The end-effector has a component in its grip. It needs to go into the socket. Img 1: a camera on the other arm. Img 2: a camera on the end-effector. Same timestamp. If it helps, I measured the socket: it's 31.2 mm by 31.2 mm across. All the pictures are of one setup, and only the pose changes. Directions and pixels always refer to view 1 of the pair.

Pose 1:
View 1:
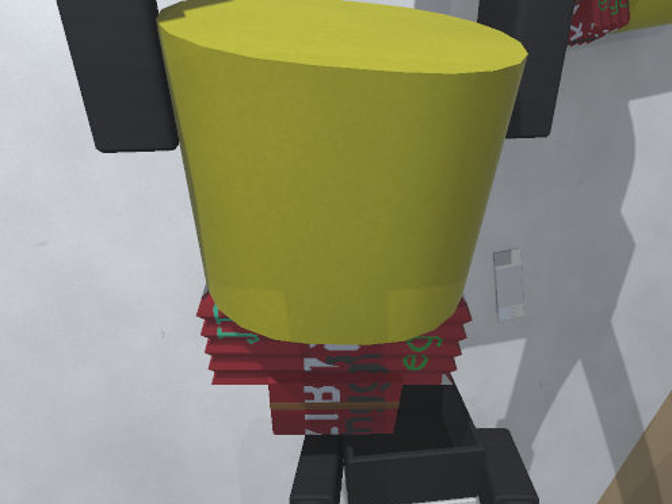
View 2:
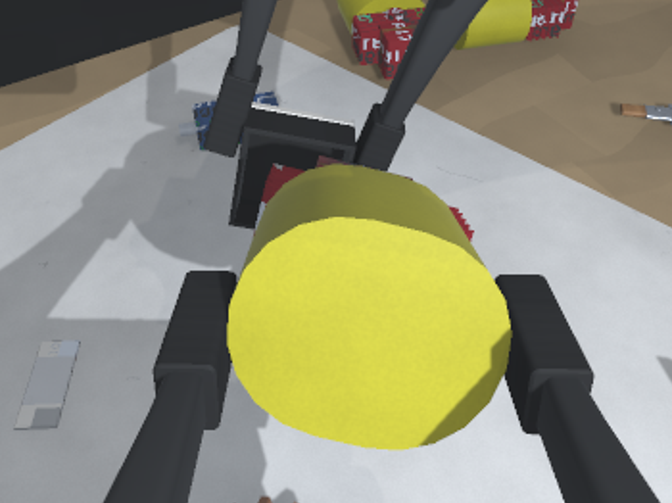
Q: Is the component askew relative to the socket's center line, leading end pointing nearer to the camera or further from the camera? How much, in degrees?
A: Further, 12 degrees
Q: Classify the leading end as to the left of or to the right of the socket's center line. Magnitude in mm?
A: Left, 19.1 mm
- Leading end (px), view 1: [333, 390]
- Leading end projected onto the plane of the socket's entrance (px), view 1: [334, 416]
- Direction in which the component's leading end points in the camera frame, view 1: [-0.09, 0.74, 0.67]

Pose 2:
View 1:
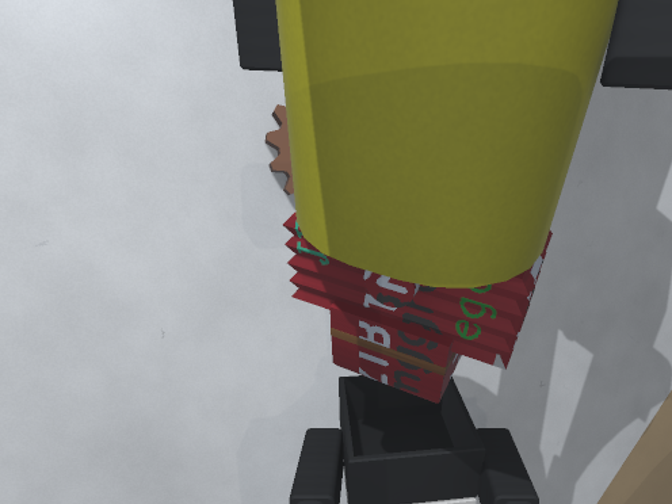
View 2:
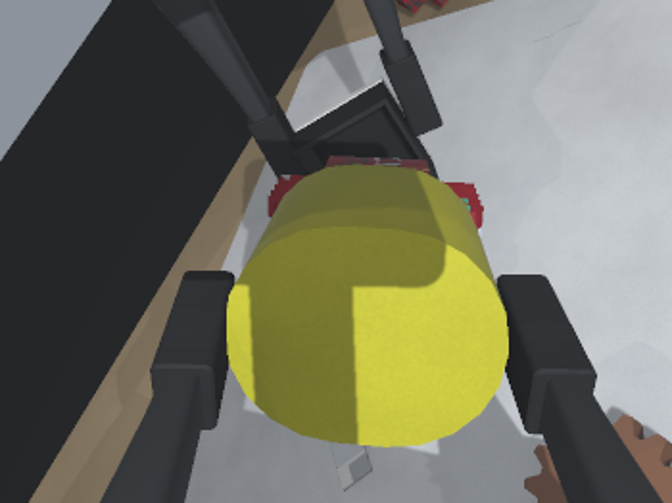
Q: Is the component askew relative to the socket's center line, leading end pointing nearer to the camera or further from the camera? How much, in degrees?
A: Further, 12 degrees
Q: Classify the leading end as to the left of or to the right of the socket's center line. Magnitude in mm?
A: Left, 0.8 mm
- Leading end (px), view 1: [406, 349]
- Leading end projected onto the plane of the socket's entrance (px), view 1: [403, 400]
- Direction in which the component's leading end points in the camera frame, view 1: [-0.03, 0.74, 0.67]

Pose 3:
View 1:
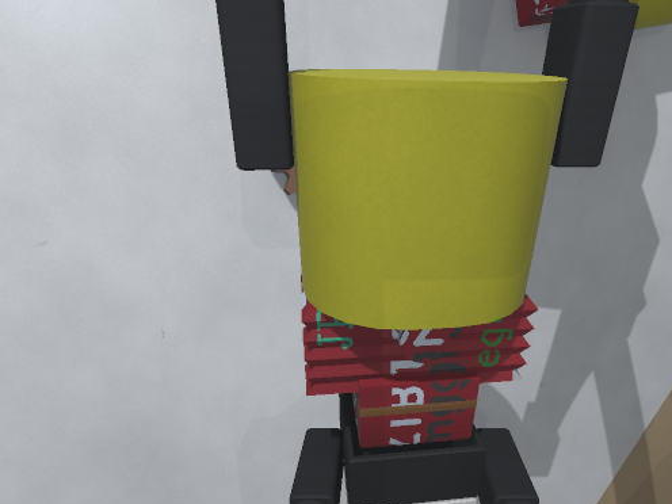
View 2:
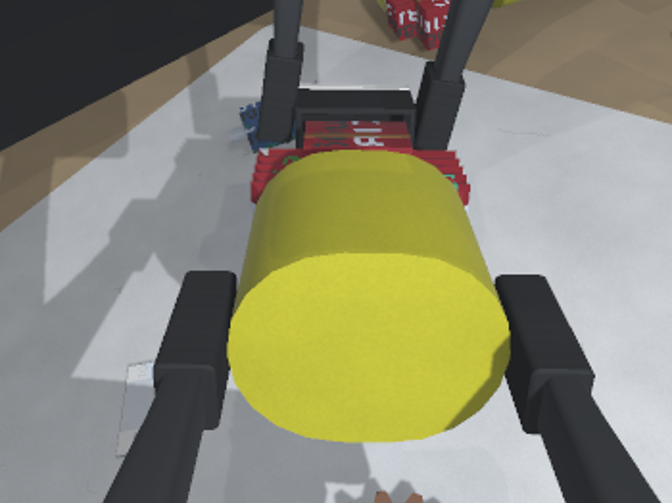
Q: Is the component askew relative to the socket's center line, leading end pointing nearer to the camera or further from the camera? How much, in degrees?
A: 0 degrees
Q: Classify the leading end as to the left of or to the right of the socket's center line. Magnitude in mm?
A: 0.0 mm
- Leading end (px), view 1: [405, 408]
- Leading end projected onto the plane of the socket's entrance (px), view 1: [405, 409]
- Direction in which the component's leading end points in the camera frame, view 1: [-0.02, 0.86, 0.50]

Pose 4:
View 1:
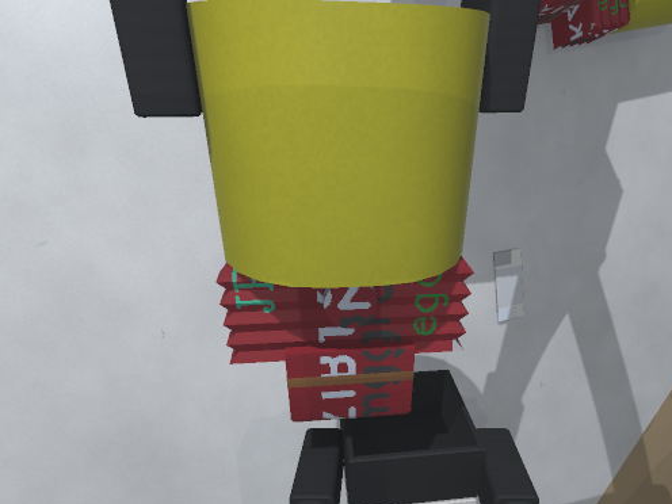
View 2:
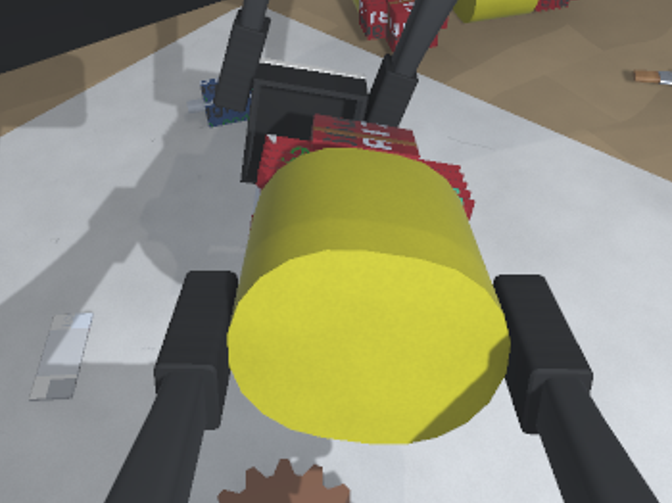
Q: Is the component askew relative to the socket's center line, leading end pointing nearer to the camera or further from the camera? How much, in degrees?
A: 0 degrees
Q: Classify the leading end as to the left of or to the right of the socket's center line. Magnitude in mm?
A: Left, 15.6 mm
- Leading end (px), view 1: [347, 383]
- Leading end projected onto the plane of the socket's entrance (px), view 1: [347, 411]
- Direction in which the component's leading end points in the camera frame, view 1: [-0.02, 0.86, 0.50]

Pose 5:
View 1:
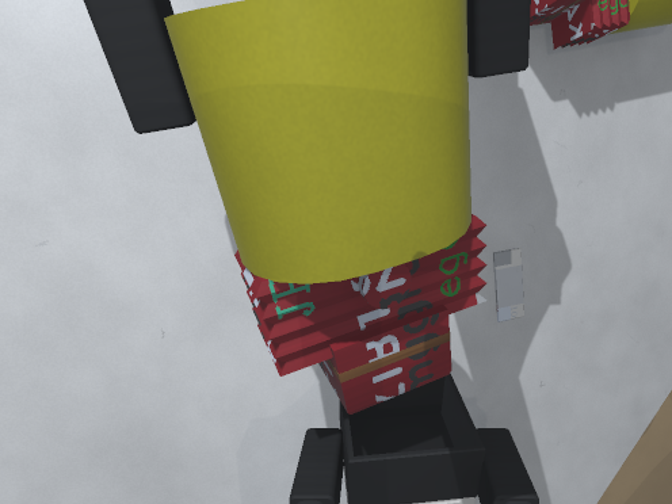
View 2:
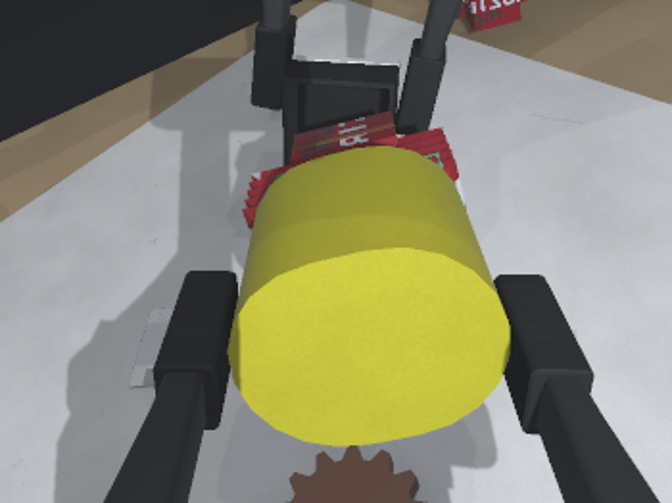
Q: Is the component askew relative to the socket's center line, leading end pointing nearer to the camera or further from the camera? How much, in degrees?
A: Further, 4 degrees
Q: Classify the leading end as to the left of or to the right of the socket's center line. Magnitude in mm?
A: Left, 7.6 mm
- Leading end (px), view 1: [378, 365]
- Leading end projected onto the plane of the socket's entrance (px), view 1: [377, 402]
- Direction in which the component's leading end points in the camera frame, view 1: [0.13, 0.83, 0.55]

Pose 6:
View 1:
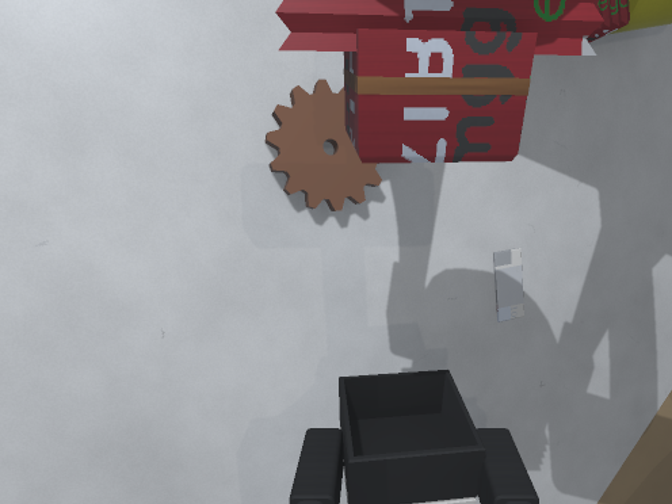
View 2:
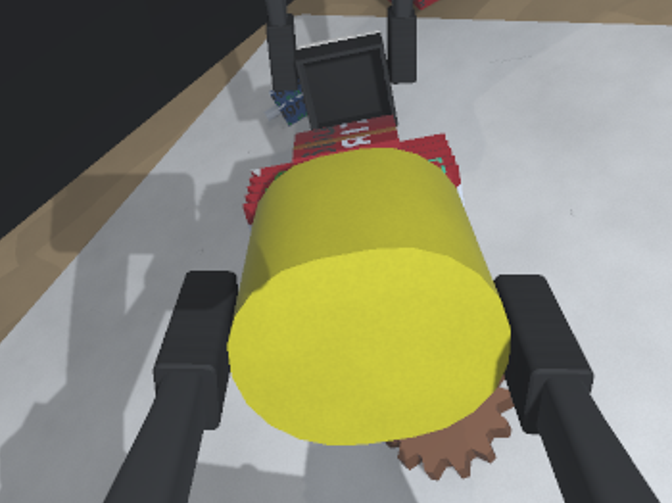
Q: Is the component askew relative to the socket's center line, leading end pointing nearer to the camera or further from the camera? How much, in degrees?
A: Further, 1 degree
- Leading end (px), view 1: [421, 147]
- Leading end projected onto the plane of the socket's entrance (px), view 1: [405, 412]
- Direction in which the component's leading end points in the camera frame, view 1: [-0.02, 0.86, 0.51]
